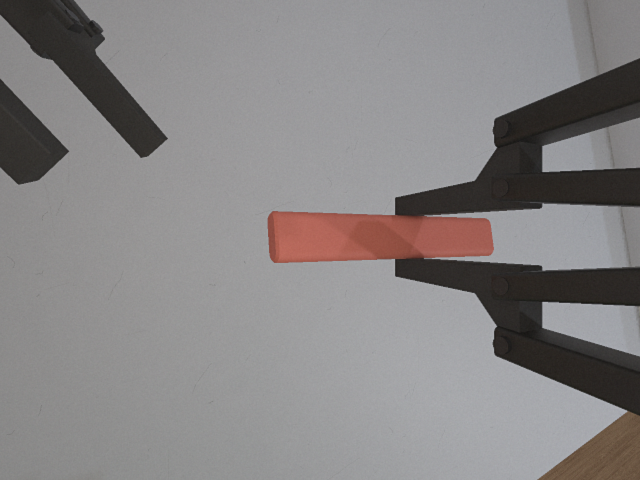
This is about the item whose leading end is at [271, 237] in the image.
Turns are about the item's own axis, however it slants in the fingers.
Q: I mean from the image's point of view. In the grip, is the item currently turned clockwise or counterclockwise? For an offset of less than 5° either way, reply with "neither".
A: Counterclockwise
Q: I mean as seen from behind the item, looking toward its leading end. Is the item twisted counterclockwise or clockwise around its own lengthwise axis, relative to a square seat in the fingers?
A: Clockwise
